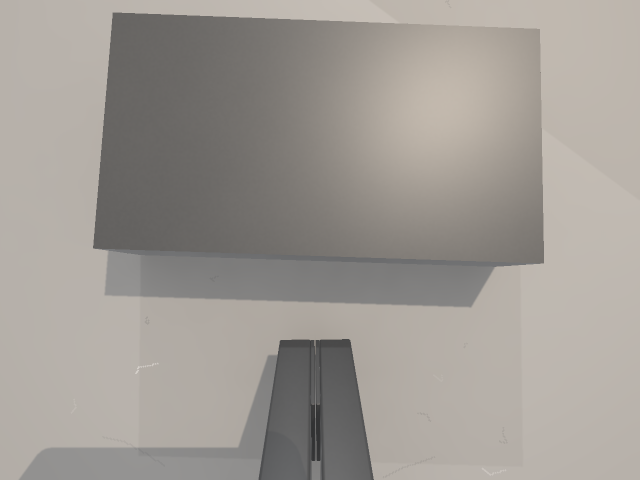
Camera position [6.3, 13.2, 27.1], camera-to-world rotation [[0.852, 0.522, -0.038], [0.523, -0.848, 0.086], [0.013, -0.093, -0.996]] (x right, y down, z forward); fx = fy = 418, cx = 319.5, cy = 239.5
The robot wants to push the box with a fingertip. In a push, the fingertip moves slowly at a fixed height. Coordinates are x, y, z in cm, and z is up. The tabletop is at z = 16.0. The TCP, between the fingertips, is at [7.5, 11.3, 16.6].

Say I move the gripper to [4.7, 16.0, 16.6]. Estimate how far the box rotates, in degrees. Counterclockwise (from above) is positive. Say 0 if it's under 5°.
0

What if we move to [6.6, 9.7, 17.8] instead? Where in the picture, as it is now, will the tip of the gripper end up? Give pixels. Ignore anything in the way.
[244, 422]

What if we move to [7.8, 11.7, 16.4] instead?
[335, 359]
